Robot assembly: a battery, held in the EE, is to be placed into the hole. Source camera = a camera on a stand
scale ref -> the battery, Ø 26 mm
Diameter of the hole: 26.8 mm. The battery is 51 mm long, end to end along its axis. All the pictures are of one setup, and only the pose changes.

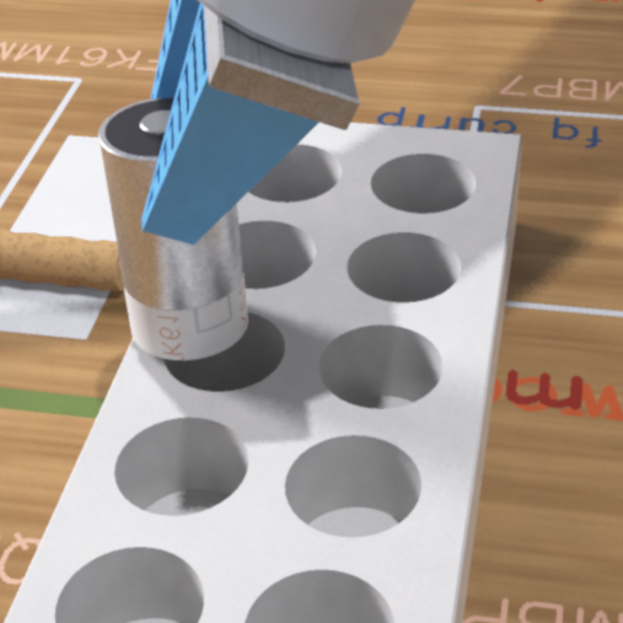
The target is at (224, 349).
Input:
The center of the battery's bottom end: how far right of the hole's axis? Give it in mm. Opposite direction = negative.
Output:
-7

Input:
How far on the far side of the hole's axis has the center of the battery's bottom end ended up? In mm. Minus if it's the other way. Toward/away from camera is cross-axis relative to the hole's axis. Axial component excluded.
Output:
8
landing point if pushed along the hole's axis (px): (190, 329)
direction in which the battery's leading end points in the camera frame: [0.03, 0.79, 0.61]

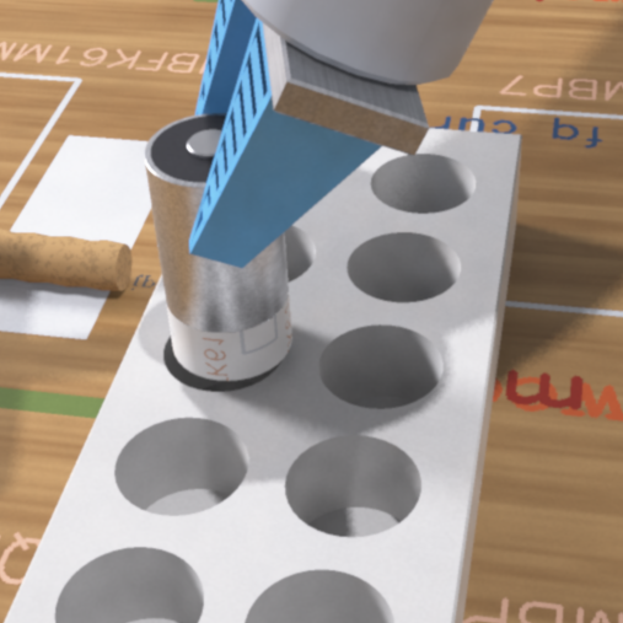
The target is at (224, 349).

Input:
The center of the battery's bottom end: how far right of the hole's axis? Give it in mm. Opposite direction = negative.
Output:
2

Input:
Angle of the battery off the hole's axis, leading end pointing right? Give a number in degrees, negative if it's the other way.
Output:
0
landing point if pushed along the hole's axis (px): (233, 349)
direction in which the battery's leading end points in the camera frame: [0.03, 0.76, 0.65]

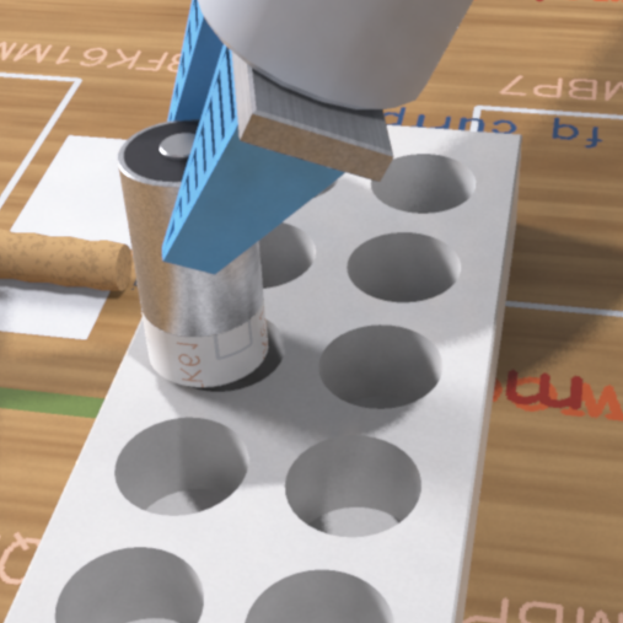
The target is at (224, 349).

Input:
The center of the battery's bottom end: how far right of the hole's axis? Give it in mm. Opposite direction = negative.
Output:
-3

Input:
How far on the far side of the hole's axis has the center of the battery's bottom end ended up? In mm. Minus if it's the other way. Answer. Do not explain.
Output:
0

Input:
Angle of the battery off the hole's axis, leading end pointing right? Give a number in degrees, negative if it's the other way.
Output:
0
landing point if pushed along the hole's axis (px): (209, 352)
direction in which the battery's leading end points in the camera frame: [0.04, 0.79, 0.61]

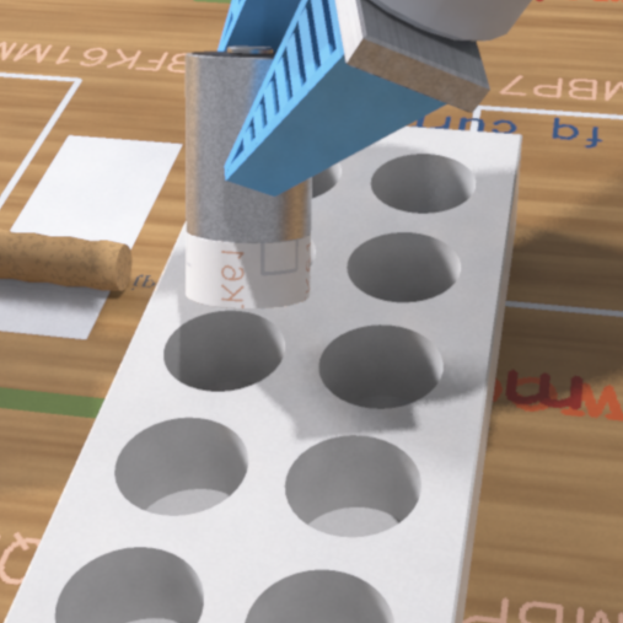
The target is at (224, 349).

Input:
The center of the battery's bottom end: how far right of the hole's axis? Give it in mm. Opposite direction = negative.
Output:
6

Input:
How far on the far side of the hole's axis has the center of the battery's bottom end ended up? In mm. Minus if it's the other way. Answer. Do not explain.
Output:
-2

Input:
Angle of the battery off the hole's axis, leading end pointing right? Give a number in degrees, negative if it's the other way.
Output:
-6
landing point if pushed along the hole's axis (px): (253, 351)
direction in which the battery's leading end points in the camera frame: [-0.03, 0.97, 0.25]

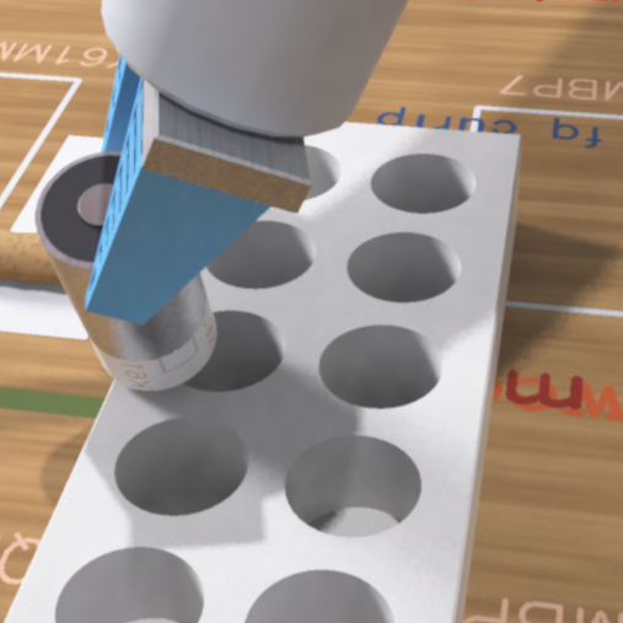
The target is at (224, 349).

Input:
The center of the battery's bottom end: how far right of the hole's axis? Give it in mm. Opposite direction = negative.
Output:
-14

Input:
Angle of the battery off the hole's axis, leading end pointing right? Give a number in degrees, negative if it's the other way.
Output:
6
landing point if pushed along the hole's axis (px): (160, 356)
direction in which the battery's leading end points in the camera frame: [0.07, 0.48, 0.87]

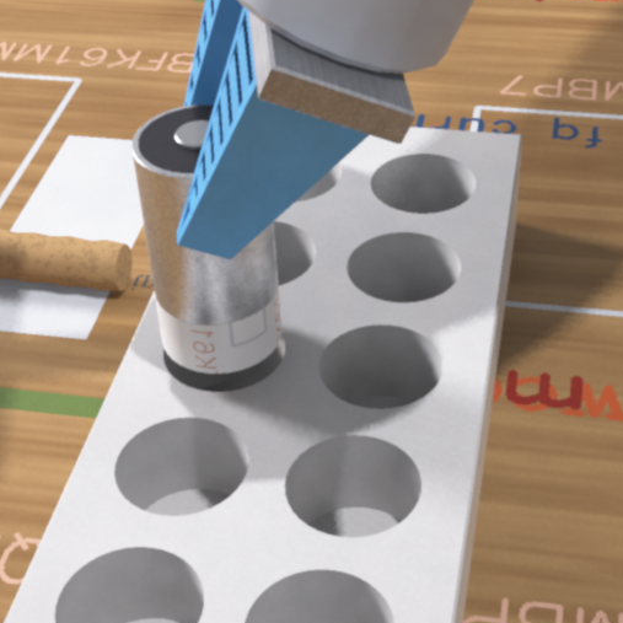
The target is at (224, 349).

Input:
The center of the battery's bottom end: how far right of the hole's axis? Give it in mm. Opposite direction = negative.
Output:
0

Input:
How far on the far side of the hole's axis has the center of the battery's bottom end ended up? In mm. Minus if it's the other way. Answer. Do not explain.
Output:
0

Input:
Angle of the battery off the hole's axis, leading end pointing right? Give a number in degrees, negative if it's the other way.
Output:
0
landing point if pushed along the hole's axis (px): (224, 349)
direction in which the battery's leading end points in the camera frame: [0.03, 0.76, 0.65]

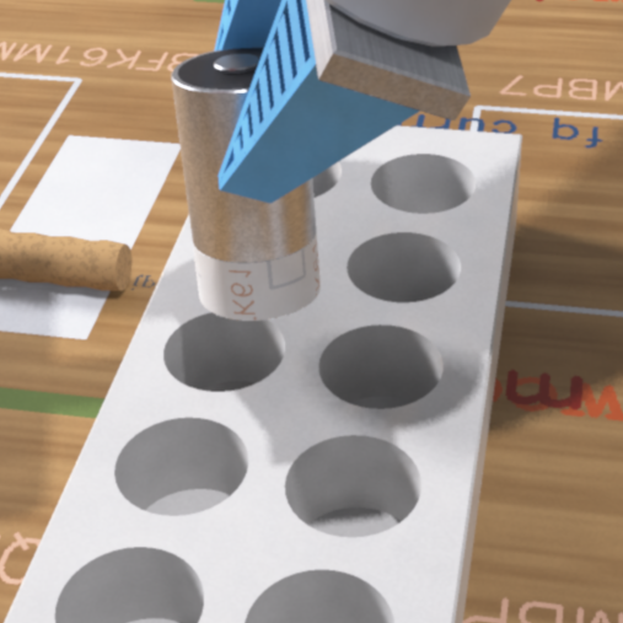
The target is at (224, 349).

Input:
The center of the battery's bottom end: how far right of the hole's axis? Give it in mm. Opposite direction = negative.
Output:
9

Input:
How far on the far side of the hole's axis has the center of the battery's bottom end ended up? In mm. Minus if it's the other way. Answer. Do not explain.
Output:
2

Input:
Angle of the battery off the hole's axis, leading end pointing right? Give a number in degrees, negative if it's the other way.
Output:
0
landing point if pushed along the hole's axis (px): (264, 338)
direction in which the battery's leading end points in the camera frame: [0.06, 0.86, 0.51]

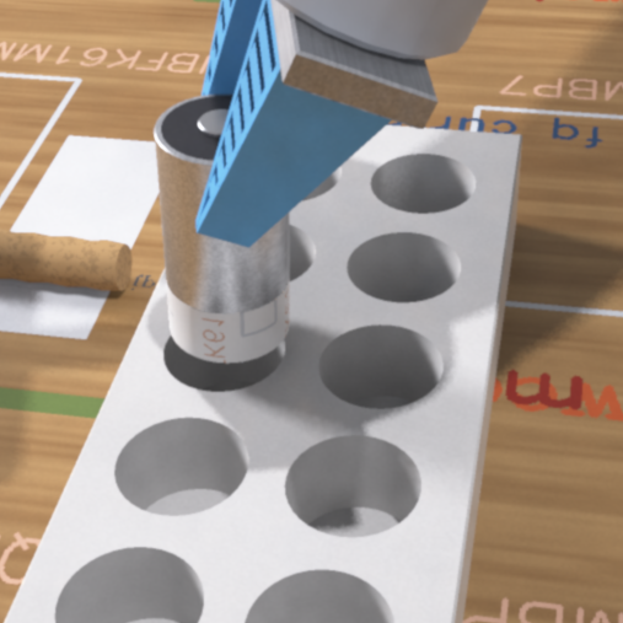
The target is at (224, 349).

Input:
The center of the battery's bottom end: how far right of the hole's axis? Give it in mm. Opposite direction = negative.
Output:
2

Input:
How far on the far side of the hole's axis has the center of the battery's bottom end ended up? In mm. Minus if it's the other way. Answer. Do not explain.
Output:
2

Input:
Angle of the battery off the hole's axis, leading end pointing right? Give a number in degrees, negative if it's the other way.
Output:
-3
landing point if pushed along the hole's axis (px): (232, 342)
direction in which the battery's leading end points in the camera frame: [-0.03, 0.76, 0.65]
